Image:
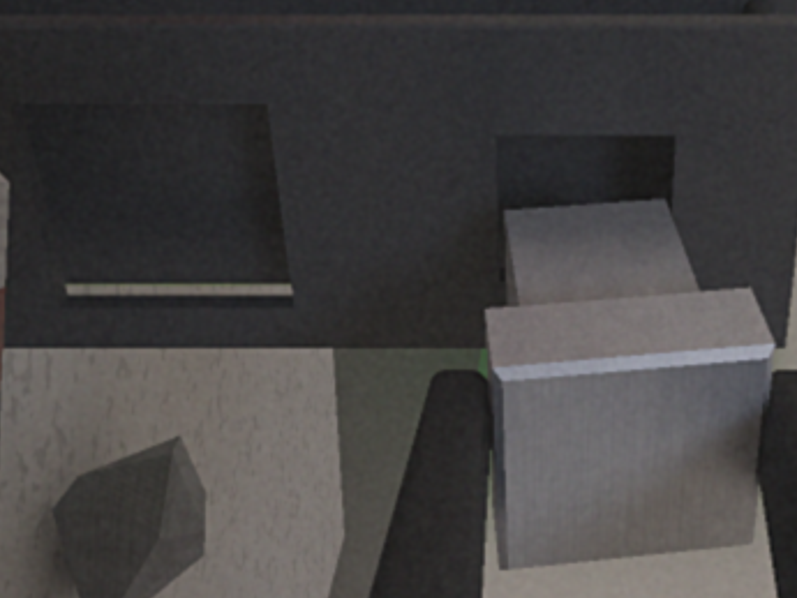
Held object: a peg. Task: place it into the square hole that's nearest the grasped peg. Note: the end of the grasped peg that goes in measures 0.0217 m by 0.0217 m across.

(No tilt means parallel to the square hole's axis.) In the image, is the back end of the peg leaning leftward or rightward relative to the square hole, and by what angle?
Rightward, 7°
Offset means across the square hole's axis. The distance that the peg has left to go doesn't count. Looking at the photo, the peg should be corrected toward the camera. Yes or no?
Yes
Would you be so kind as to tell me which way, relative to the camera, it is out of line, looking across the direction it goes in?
Away from the camera
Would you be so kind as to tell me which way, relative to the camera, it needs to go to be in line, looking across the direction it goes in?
Toward the camera
